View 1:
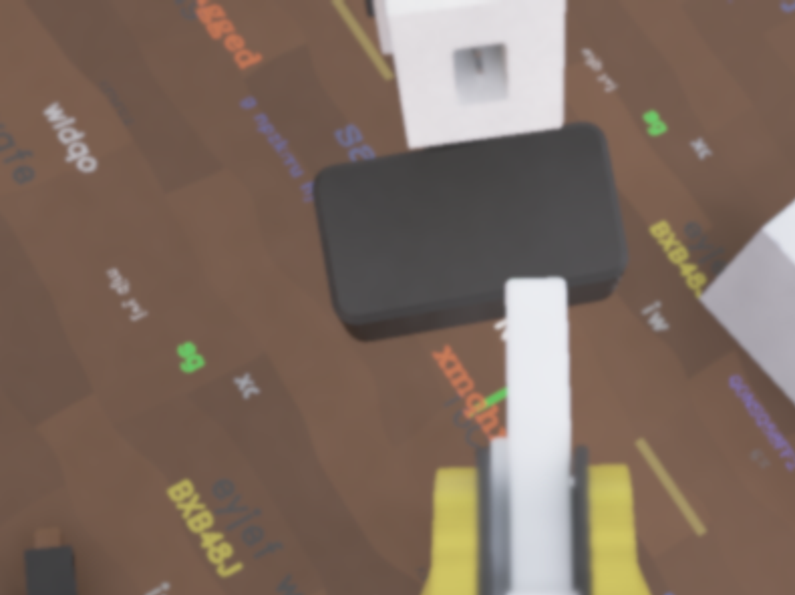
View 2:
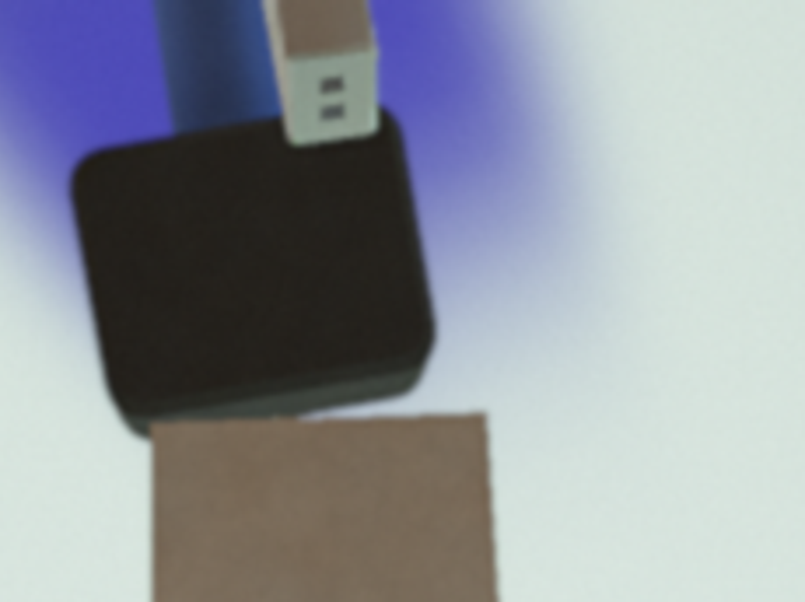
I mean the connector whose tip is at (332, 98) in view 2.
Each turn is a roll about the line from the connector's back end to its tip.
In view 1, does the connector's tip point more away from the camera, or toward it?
Away
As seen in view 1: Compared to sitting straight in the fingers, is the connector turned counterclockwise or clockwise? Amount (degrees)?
0.0°
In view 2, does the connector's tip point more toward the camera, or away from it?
Toward
